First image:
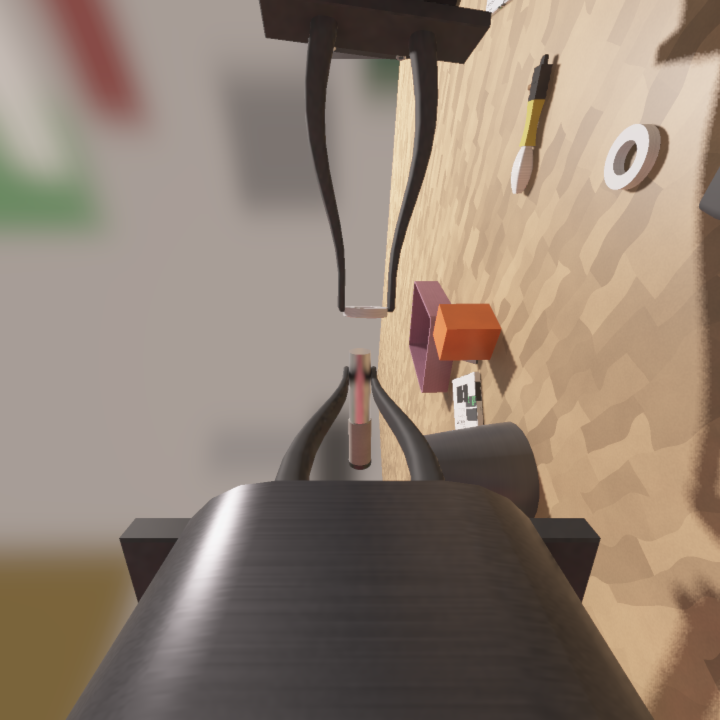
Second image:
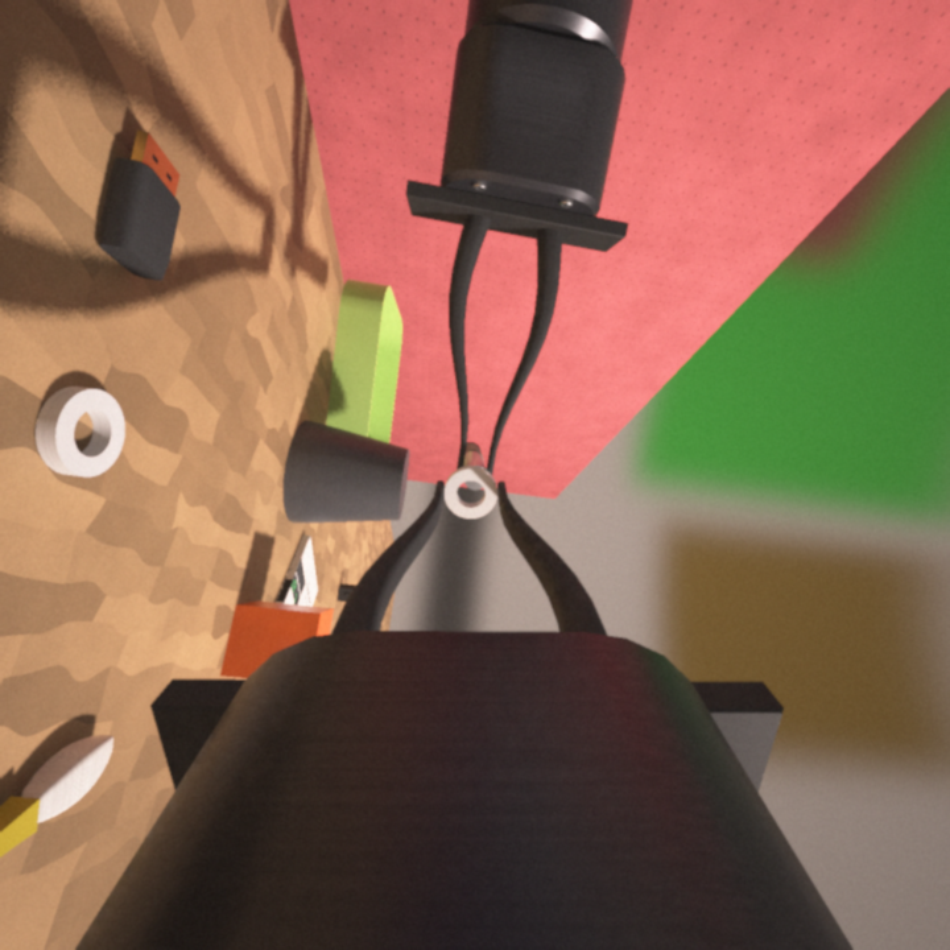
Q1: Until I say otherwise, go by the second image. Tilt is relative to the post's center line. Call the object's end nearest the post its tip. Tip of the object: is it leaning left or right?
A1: Right.
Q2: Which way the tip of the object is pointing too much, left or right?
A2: It points too much to the right.
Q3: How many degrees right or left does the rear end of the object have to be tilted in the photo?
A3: 2° right.
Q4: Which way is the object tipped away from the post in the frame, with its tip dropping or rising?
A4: rising
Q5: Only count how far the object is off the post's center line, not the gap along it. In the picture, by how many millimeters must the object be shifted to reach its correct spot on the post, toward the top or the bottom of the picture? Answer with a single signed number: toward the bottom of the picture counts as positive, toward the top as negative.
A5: -1.1 mm
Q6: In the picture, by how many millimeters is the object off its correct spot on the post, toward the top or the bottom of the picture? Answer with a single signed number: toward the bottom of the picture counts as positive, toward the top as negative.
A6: +1.1 mm
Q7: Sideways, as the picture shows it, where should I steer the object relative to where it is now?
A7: Further right
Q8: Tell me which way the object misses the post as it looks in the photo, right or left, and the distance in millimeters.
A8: Left, 2.9 millimeters
